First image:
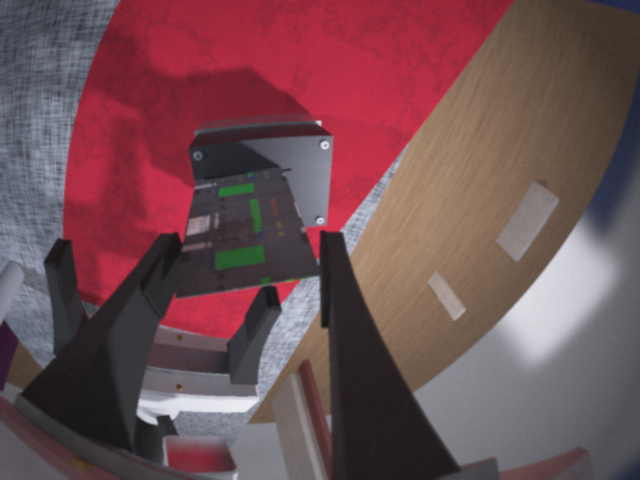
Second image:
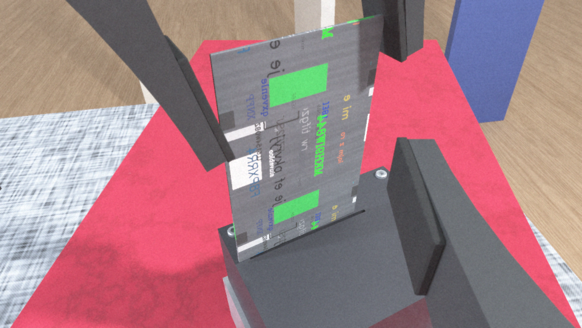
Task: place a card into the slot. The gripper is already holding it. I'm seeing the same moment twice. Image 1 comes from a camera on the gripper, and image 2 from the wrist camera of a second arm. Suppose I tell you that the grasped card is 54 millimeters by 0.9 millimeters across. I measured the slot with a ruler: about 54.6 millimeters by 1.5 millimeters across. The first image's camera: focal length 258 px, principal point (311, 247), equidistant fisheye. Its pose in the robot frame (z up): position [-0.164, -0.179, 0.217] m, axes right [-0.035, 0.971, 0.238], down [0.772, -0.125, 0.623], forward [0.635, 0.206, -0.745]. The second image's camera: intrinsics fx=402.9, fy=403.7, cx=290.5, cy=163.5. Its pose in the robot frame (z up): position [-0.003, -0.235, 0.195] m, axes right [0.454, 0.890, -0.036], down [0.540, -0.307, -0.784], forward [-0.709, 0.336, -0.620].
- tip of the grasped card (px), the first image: (239, 175)
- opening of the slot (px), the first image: (247, 173)
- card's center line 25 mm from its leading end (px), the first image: (240, 196)
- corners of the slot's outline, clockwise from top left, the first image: (204, 177), (289, 168), (289, 170), (205, 179)
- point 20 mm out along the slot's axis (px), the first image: (248, 187)
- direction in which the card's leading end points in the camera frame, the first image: [-0.24, -0.67, 0.70]
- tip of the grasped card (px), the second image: (299, 234)
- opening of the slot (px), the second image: (310, 233)
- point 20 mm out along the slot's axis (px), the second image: (310, 197)
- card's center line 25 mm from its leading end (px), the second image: (300, 191)
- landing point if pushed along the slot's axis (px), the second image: (299, 237)
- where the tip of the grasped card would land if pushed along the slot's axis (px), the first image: (239, 174)
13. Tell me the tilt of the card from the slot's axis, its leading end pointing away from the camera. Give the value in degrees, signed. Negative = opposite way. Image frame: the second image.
3
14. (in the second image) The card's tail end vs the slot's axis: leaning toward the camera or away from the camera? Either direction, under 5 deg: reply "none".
none
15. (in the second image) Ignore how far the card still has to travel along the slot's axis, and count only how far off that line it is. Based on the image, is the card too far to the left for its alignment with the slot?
Yes
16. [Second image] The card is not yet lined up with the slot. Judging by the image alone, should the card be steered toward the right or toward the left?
Toward the right
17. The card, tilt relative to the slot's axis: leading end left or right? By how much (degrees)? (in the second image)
2 deg left
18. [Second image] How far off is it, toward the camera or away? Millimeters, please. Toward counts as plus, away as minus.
+2 mm
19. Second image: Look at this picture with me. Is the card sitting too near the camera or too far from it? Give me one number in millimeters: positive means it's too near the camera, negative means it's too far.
+2 mm
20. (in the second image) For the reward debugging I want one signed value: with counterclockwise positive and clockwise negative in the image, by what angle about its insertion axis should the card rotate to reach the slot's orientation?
-2°
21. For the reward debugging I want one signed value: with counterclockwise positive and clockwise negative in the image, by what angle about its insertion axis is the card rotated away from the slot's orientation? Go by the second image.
2°
